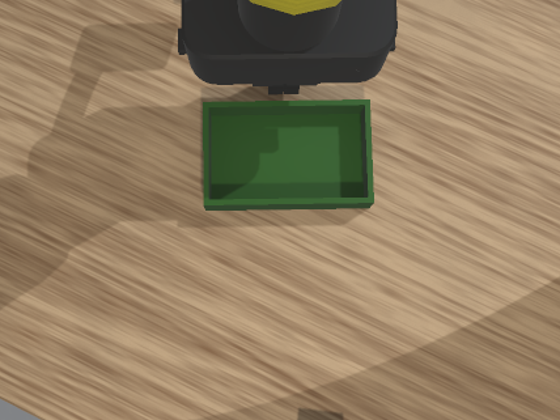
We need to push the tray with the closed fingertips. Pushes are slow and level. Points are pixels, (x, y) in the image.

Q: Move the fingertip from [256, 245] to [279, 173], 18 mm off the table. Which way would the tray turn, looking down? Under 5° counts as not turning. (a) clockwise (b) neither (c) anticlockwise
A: b
